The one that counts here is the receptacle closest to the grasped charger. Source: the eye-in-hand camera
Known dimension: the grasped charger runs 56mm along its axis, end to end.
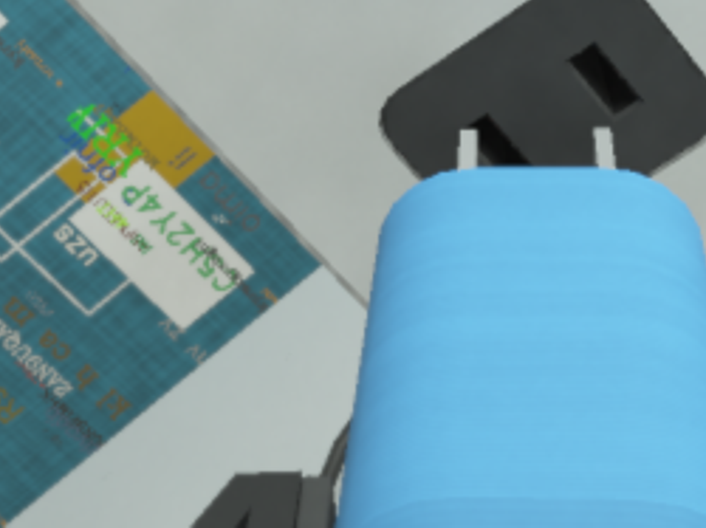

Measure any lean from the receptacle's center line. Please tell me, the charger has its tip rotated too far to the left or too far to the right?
Too far to the right.

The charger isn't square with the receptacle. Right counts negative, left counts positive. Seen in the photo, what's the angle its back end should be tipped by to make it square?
-4°

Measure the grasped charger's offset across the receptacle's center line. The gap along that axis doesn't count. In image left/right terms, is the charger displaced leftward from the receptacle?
Yes

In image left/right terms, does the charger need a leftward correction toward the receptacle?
No

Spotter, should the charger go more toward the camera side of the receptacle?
Yes

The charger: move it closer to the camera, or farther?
Closer

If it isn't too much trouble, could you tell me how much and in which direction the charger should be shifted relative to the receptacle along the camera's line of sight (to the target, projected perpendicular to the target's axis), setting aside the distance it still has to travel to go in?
3 mm toward the camera

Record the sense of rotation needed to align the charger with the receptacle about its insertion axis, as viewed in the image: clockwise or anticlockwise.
anticlockwise

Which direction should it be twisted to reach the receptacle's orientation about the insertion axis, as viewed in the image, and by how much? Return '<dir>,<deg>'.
counterclockwise,35

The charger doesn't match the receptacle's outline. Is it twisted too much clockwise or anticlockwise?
clockwise
